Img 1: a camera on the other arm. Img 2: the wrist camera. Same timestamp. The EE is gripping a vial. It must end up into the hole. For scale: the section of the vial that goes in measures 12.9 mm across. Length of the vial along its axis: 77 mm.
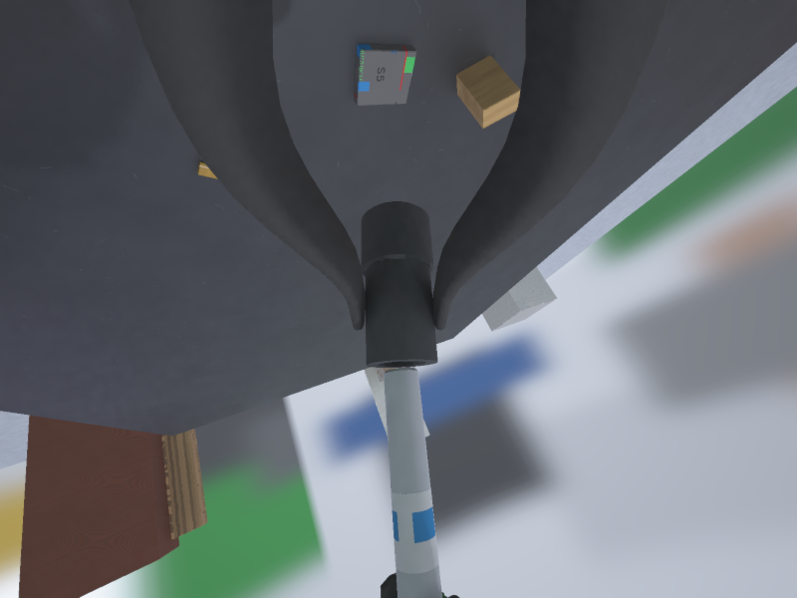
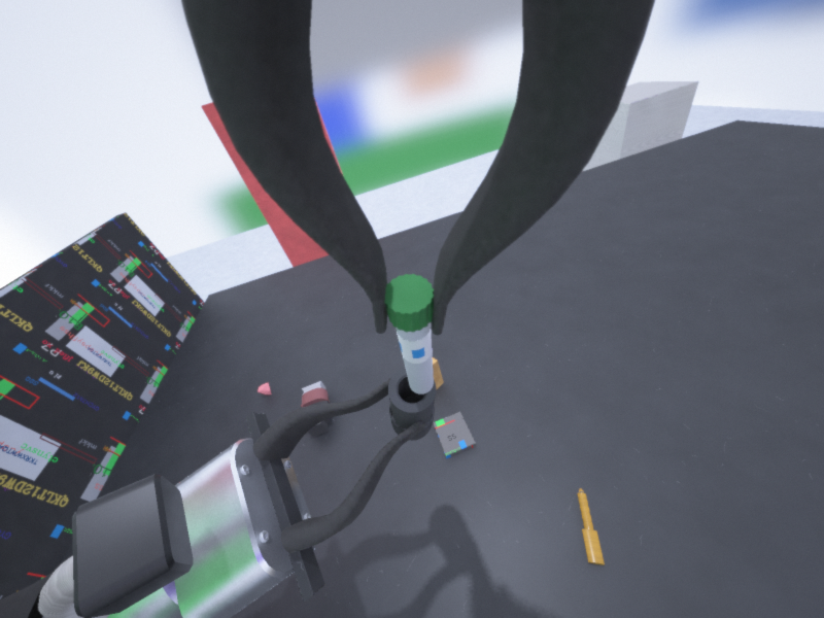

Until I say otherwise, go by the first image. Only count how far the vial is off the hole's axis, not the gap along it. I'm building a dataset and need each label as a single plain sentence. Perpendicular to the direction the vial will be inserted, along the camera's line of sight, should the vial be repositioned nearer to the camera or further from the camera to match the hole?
It should be repositioned nearer to the camera.

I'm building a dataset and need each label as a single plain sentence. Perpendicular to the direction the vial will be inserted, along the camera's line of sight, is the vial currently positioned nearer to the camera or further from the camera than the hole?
It is positioned further from the camera.

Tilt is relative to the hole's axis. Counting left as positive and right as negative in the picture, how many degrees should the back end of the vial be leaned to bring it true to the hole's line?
2°

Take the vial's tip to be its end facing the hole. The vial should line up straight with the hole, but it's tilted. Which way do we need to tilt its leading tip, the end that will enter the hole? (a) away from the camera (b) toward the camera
b

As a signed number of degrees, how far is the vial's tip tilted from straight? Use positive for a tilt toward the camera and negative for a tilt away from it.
-4°

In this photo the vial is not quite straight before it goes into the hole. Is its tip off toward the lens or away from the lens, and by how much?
Away from the lens, 4°
